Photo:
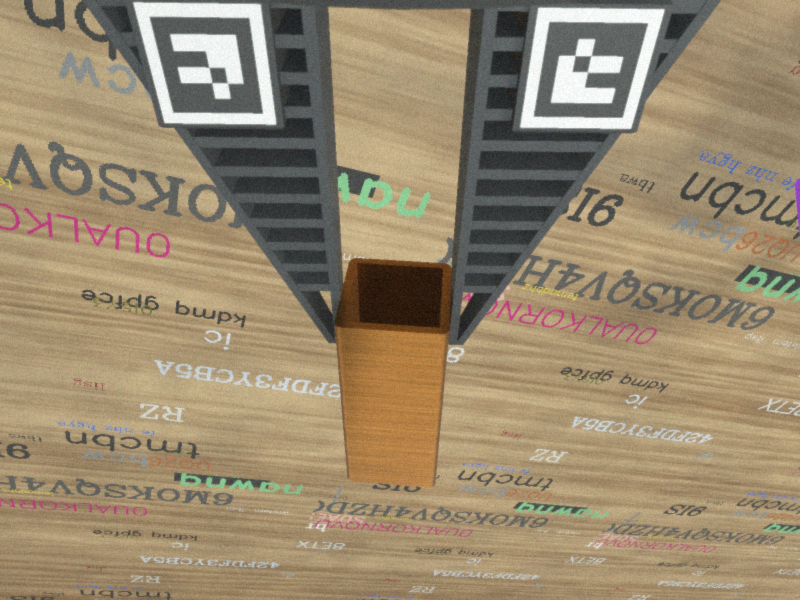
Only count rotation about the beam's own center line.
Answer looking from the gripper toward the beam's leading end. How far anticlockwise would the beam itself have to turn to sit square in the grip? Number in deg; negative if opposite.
+5

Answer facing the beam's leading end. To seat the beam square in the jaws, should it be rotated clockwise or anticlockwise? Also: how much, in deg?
5° clockwise

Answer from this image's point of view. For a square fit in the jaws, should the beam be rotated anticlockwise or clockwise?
Anticlockwise

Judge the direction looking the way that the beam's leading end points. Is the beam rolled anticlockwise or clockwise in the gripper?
Clockwise
